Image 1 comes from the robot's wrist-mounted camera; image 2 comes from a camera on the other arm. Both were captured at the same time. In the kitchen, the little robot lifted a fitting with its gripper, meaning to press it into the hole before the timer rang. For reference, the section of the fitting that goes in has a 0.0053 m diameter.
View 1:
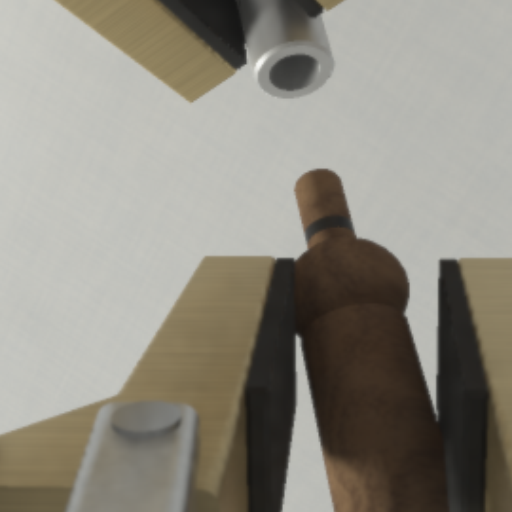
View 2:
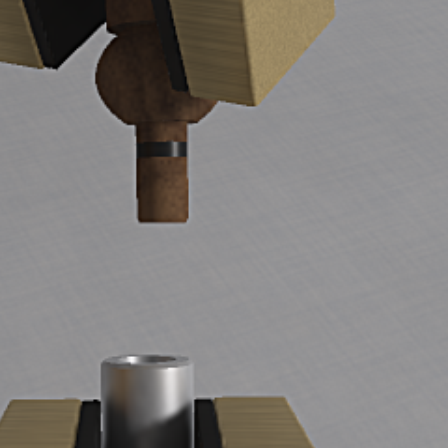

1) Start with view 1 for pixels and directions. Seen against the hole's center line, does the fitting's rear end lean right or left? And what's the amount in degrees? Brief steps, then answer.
Tip at (316, 182)
30 mm back along its center line: (377, 425)
If it were straight, that would be at (377, 425)
The difference has a component of 0.0 px right
At about 10.44 px/mm, that's 0.0 / 10.44 = 0.0 mm
Its rear end leans asin(0.0 / 30) = 0° that way
=> 0 degrees
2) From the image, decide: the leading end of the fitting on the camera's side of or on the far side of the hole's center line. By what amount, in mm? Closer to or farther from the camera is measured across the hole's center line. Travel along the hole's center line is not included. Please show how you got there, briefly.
View 1: tip at (316, 182), hole at (294, 72)
View 2: tip at (162, 223), hole at (146, 359)
Let g be the gap along the axis, d the offset away from view 1's camera, and s the offset to the right in view 1
s ≈ -0.6 mm
In view 1 it looks 12.3 mm out along the axis: 0.74 g + 0.67 d = 12.3
In view 2 it looks 14.1 mm out along the axis: 0.99 g + 0.11 d + 0.06 s = 14.1
Solving: g = 14.0 mm, d = 2.9 mm
=> Far side, 2.9 mm
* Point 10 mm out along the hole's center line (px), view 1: (311, 137)
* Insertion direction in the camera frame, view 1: [-0.19, -0.78, 0.60]
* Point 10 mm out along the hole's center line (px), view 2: (145, 262)
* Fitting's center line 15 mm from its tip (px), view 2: (160, 76)
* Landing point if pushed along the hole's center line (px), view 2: (164, 356)
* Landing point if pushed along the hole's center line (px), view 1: (294, 90)
